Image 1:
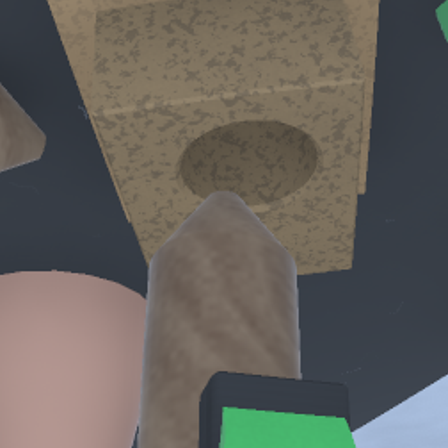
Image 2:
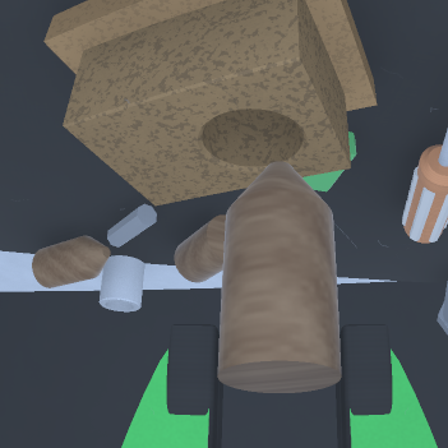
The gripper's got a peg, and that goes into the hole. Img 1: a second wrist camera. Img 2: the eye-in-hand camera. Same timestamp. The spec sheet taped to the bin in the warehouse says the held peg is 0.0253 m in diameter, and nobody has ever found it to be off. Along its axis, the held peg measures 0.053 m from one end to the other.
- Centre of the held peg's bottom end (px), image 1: [223, 201]
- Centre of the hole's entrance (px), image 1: [249, 170]
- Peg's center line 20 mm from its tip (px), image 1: [222, 296]
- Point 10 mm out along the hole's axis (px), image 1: [254, 210]
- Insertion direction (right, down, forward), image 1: [-0.09, -0.87, 0.48]
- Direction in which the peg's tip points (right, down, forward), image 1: [0.00, -0.86, 0.50]
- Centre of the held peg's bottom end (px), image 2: [279, 169]
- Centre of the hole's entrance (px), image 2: [252, 142]
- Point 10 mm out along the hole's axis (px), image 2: [251, 173]
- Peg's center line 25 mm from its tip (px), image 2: [279, 257]
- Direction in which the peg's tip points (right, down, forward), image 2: [0.00, -0.86, 0.50]
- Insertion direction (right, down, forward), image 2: [0.00, -0.91, 0.42]
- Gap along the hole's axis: 14 mm
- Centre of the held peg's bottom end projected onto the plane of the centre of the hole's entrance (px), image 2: [279, 124]
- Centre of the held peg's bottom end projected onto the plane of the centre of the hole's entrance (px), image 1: [217, 142]
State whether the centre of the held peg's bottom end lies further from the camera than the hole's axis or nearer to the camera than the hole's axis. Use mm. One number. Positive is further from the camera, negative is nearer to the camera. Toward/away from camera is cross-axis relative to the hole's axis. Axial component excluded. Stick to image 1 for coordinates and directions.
-10
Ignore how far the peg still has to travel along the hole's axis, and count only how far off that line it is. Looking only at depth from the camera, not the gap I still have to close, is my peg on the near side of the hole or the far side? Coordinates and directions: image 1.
It's on the near side.
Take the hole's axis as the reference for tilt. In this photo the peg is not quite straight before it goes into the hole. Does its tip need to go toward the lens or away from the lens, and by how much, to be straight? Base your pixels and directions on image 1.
Toward the lens, 2°
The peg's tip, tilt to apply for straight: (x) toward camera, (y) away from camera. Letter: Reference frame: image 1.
x
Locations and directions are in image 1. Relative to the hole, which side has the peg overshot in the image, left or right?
Left
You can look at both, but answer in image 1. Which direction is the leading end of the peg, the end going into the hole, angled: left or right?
right
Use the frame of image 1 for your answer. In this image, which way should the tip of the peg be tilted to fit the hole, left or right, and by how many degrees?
Left, 5 degrees
